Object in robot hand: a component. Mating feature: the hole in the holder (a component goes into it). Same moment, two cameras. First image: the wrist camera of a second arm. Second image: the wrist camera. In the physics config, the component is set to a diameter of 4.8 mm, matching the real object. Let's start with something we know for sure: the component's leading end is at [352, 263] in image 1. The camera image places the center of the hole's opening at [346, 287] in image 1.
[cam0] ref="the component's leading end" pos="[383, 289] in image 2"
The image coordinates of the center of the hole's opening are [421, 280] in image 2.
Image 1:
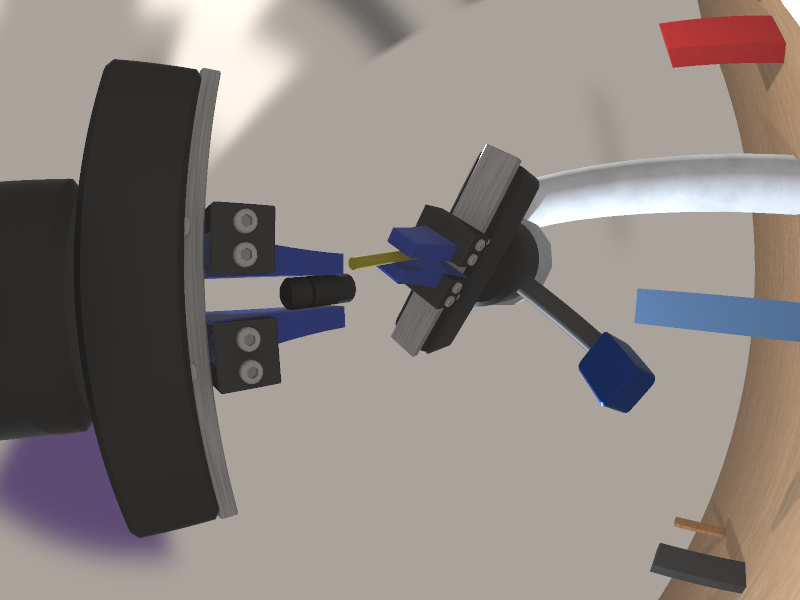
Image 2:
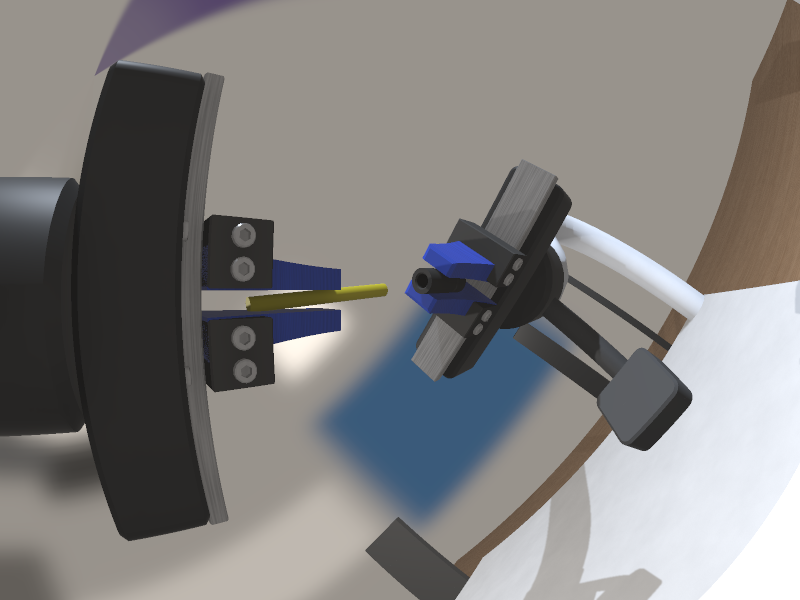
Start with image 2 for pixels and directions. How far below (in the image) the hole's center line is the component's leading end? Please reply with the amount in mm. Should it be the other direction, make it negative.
3
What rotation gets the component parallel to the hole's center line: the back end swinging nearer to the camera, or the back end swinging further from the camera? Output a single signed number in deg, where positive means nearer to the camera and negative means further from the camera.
4
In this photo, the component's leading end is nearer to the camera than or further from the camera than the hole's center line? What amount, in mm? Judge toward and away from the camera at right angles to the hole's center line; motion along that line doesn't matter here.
further, 10 mm
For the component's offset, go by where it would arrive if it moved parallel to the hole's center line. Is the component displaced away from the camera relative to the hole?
Yes
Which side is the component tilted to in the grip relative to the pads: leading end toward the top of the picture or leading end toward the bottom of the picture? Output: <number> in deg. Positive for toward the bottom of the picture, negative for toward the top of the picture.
-5
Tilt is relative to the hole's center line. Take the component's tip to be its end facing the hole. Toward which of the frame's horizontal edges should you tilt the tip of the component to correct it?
Toward the bottom edge
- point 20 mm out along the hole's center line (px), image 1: [385, 283]
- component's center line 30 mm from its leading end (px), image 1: [401, 255]
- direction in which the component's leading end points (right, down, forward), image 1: [-0.63, 0.19, -0.76]
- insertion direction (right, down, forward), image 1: [-0.65, 0.11, -0.75]
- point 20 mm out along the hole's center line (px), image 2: [382, 281]
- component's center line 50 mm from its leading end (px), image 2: [253, 304]
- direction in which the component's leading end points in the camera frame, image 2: [0.75, -0.10, 0.65]
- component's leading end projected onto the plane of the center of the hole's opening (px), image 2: [401, 289]
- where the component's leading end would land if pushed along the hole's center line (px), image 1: [332, 264]
